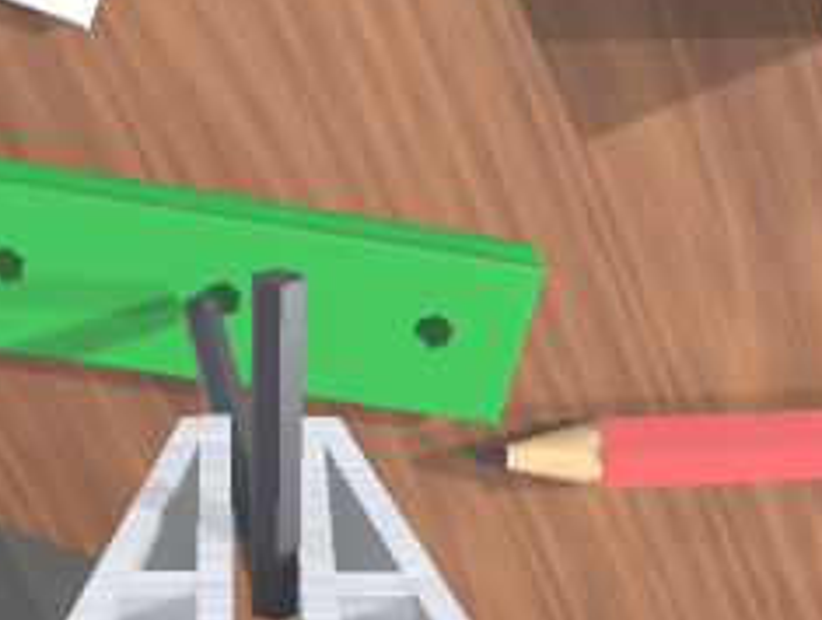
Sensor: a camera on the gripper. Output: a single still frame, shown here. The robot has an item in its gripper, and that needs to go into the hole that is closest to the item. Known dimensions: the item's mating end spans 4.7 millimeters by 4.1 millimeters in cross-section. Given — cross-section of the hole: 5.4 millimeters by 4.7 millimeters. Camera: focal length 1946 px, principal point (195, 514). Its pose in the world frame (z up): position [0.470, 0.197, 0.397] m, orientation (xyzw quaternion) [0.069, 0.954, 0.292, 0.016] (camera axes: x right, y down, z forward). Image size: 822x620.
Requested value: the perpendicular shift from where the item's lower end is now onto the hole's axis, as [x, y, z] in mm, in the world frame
[-2.6, 0.5, 0.0]

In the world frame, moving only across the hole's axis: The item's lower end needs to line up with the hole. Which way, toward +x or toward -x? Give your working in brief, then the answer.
Move to the right ≈ 2.7 mm, along [-0.99, 0.11, 0.00]
Move further from the camera ≈ 0.2 mm, along [0.11, 0.99, 0.00]
x: 2.7 × -0.99 + 0.2 × 0.11 = -2.7 mm
=> -x

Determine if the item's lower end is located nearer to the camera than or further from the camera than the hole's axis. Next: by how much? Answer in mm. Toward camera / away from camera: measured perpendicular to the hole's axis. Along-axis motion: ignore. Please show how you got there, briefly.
Tip at (200, 309), hole at (221, 299)
Gap along the axis ≈ 2.9 mm
Pushed straight in, it lands at (200, 298)
Its miss has a component of 1.6 px nearer to the camera
Scale that way ≈ 7.02 px/mm
Offset = 1.6 / 7.02 = 0.2 mm
=> nearer, 0.2 mm

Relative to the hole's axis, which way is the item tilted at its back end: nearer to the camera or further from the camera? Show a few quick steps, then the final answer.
If it were straight, the item would be seen about 28° from end-on
It's seen about 18° from end-on
Its back end leans 28 - 18 = 10° nearer to the camera, so its tip points further from the camera
=> nearer

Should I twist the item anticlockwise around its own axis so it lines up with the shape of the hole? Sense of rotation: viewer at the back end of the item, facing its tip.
no

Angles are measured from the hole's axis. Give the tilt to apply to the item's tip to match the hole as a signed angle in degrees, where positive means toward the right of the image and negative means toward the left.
+4°
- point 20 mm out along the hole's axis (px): (224, 378)
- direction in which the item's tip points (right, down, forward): [-0.08, -0.40, 0.91]
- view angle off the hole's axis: 28°
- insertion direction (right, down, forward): [-0.01, -0.56, 0.83]
